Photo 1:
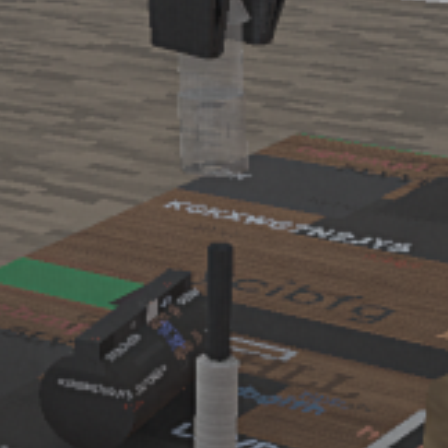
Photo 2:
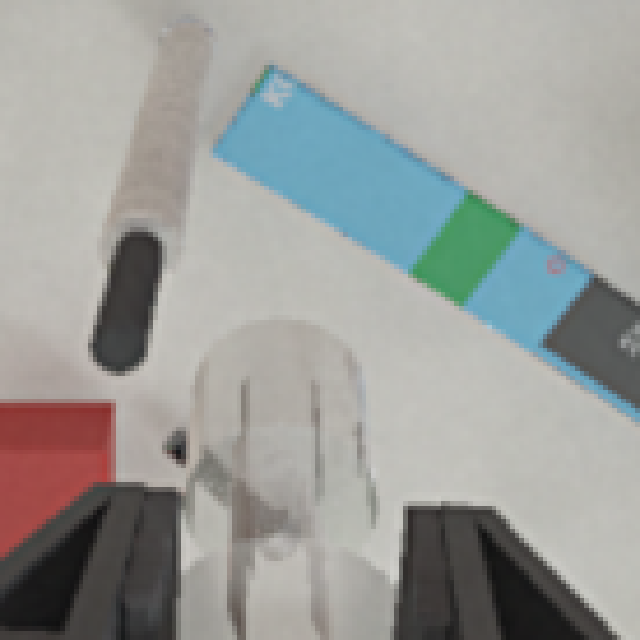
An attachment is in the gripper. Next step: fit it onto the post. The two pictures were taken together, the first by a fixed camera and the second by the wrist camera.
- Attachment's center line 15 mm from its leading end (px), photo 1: (211,101)
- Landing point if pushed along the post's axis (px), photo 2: (279,292)
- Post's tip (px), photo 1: (220,244)
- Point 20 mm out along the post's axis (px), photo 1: (222,158)
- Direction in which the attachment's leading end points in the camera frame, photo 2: [0.00, -0.61, 0.79]
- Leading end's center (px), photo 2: (279,393)
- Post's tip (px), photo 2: (118,351)
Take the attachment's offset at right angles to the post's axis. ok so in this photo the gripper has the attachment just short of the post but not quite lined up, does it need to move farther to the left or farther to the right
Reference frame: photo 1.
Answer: farther to the right
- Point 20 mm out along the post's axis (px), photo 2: (96,448)
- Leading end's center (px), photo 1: (214,169)
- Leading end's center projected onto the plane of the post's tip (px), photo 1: (211,266)
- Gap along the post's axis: 21.9 mm
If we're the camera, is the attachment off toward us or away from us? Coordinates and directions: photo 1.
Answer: toward us
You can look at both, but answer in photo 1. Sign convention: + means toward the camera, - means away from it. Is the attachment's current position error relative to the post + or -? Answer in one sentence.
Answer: The error is +.
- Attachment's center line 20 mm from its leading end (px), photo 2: (280,533)
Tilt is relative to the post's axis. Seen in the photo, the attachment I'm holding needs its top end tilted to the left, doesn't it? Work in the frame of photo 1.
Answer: No
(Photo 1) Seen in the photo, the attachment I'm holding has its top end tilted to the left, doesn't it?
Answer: Yes
